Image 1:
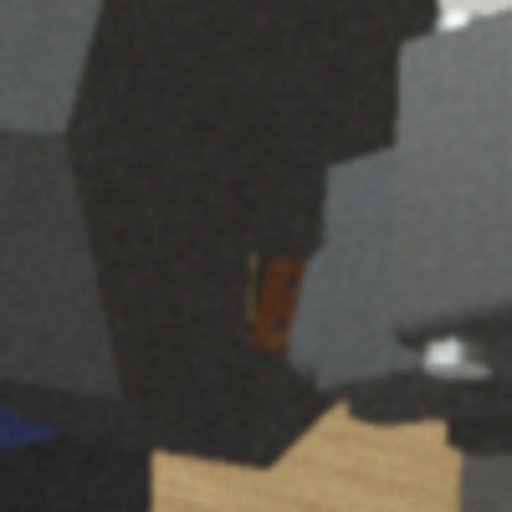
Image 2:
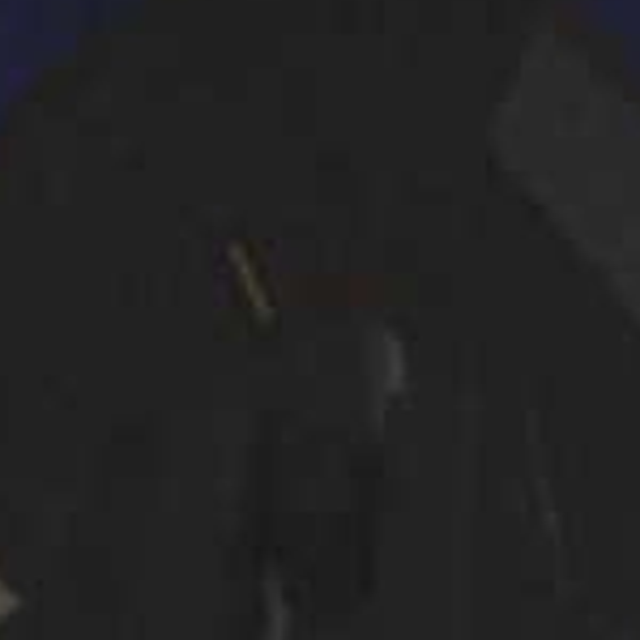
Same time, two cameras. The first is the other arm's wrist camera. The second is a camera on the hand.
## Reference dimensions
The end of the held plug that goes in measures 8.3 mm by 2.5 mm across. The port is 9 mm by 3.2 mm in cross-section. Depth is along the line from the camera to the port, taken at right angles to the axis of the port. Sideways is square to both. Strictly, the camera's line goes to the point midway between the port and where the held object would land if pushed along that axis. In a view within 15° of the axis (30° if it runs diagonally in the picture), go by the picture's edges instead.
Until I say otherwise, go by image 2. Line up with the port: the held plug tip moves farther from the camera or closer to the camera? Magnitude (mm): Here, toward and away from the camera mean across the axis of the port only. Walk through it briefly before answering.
Image 2: leading end at (353, 336), port at (246, 288)
Image 1: leading end at (267, 302), port at (258, 288)
Let g be the gap along the axis, d the offset away from image 2's camera, and s the offset to the right in image 2
s ≈ 7.9 mm
In image 2 it looks -0.7 mm out along the axis: 0.63 g + 0.78 d - 0.03 s = -0.7
In image 1 it looks 1.2 mm across the axis (down is positive): -0.82 d - 0.57 s = 1.2
Solving: g = 7.9 mm, d = -7.0 mm
Final answer: Farther, 7.0 mm
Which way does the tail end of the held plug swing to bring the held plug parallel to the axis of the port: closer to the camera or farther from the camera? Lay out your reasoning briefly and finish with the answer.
Leading end at (353, 336)
20 mm back along its center line: (326, 514)
If it were straight, that would be at (261, 527)
The difference has a component of 36.2 px closer to the camera
At about 12.3 px/mm, that's 36.2 / 12.3 = 2.9 mm
Its tail end leans asin(2.9 / 20) = 8° that way, so its leading end points farther from the camera
Final answer: Farther
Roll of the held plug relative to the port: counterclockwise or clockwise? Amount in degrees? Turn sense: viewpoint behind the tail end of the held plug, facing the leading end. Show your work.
Across its leading end, its midline runs from (335, 336) to (372, 336)
Matched to the port, that would run from (336, 341) to (371, 331)
So it's rolled about 17° clockwise
Final answer: Clockwise, 17°
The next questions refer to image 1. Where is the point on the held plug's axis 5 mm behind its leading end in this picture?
(308, 310)
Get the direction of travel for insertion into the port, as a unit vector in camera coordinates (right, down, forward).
[-0.78, -0.07, 0.62]
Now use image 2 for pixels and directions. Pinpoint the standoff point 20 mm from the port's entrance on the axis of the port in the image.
(149, 460)
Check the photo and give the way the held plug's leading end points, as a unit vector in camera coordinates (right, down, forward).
[0.00, -0.57, 0.82]
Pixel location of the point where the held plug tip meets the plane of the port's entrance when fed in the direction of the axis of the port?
(384, 272)
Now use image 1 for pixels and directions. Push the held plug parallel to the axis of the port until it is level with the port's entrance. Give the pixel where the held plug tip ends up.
(194, 293)
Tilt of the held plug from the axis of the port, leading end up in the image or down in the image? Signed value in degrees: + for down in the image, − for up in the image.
-2
